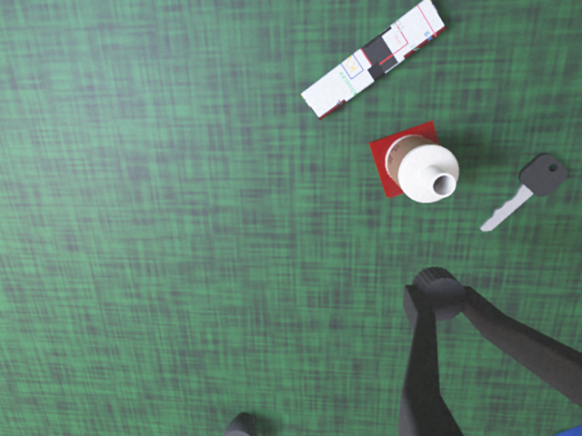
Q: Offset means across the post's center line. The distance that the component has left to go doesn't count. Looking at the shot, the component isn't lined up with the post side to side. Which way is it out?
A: Left
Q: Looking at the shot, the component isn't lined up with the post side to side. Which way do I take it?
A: Right
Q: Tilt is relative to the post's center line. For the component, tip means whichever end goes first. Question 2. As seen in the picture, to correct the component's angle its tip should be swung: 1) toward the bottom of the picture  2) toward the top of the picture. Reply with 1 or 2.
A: 2
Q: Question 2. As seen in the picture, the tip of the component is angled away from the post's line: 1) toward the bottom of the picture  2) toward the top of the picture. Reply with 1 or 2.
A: 1
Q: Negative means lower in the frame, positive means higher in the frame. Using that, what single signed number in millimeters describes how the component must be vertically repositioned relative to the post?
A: +37 mm
